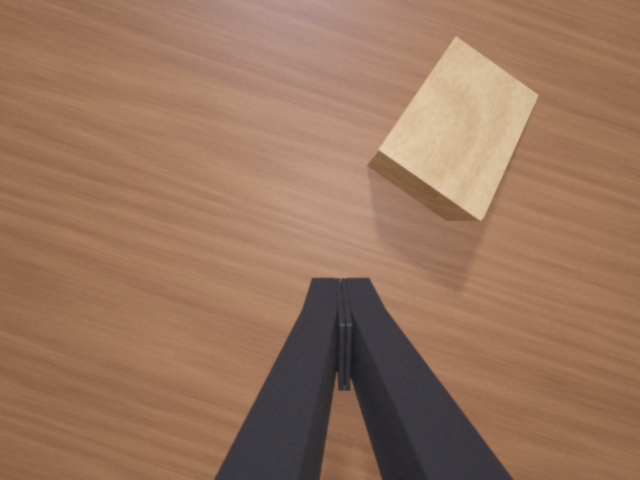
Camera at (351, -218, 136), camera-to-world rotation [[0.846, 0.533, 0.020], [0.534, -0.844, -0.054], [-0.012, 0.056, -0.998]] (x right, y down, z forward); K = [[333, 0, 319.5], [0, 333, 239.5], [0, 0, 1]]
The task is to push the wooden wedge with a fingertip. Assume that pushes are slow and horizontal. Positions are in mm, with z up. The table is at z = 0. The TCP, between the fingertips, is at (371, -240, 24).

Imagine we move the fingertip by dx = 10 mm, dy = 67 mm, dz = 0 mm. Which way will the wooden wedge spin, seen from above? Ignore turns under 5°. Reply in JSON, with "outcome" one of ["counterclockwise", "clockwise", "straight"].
{"outcome": "counterclockwise"}

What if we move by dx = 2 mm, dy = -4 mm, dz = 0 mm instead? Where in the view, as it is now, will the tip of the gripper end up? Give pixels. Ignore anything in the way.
(339, 318)
